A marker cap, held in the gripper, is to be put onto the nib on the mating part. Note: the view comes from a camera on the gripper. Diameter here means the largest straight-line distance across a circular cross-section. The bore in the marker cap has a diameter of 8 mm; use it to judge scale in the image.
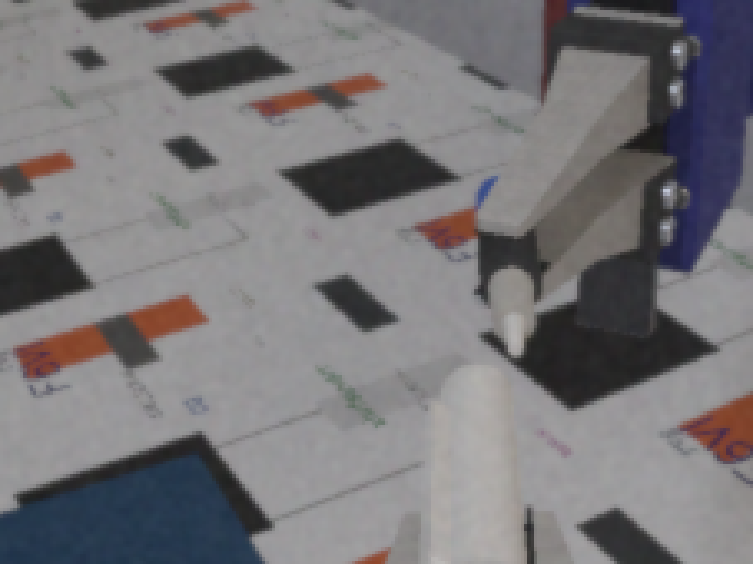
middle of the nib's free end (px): [515, 349]
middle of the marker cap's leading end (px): [476, 395]
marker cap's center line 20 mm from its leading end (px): [479, 465]
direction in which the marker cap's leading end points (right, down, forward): [0.00, -0.37, 0.93]
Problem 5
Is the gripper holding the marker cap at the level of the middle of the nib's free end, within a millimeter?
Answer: yes
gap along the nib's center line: 0.4 mm
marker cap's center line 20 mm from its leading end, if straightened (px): [478, 472]
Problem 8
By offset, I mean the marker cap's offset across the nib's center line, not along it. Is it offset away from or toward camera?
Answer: Away
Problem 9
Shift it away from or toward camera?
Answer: Toward
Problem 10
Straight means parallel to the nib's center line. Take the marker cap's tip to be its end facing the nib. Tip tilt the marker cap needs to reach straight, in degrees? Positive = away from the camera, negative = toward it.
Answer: -3°
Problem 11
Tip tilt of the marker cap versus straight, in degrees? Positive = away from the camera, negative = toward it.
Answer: +3°
